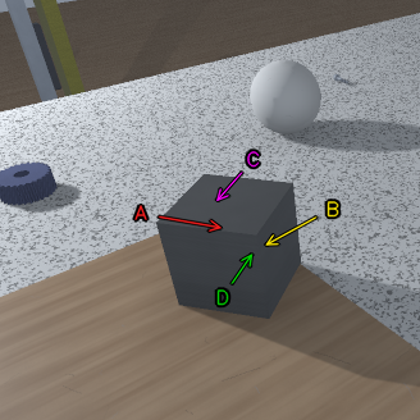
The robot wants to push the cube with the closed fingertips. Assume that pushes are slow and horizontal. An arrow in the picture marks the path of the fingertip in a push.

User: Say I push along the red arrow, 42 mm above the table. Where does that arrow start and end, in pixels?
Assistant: From (159, 216) to (220, 227)

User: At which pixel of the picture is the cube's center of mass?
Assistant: (235, 244)

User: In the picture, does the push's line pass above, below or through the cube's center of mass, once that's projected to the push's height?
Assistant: Through it

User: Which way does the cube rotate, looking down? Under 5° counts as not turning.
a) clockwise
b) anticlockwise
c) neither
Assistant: c
